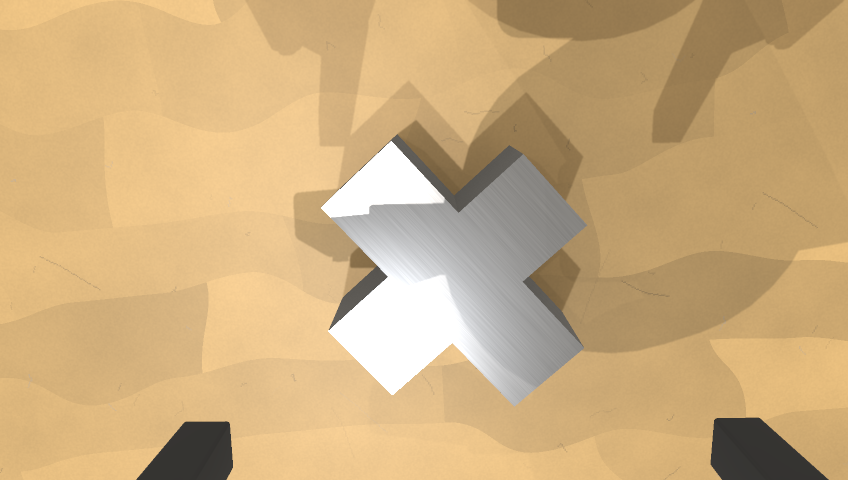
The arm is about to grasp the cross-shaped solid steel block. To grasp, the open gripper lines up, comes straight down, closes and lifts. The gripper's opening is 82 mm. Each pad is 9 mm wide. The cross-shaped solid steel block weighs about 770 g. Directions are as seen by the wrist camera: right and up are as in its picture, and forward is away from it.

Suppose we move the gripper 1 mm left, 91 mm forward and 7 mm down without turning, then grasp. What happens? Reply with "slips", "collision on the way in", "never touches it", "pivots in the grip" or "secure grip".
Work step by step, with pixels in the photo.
Open fingertips: [314, 379] and [583, 377]
Their height above the table: 14 mm
Way in: clear.
The fingers overlap it by 18 mm from their tips.
They meet a corner or a slope.
That's too steep for friction to hold.
Answer: slips
